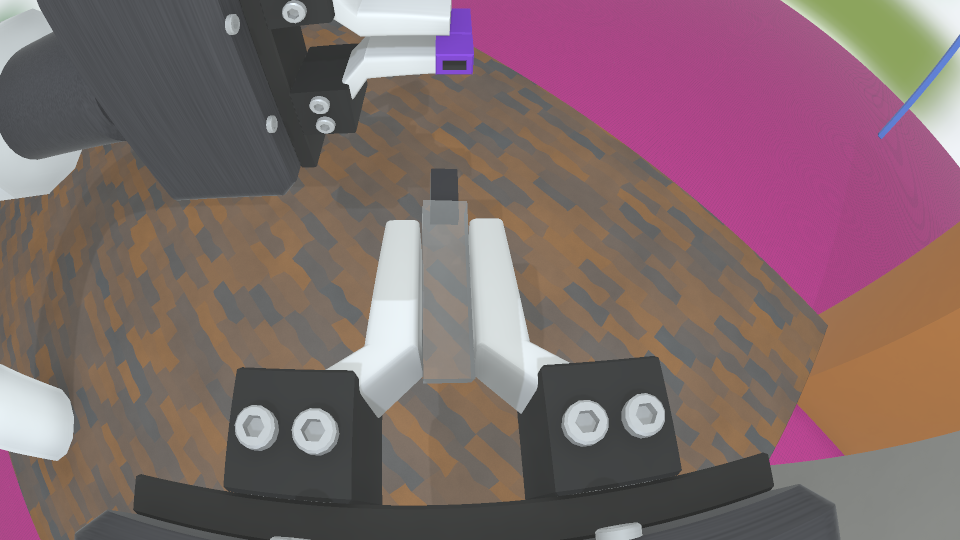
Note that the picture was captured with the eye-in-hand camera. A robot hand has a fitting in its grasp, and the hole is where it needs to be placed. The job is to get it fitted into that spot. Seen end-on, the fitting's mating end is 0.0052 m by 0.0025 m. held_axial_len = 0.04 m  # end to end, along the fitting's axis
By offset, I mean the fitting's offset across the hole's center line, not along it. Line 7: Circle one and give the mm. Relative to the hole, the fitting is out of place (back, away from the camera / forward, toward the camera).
Back, away from the camera, 3.8 mm

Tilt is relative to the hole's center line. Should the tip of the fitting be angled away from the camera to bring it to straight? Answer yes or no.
yes

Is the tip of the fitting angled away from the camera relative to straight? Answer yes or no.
no

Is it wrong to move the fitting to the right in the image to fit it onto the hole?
No
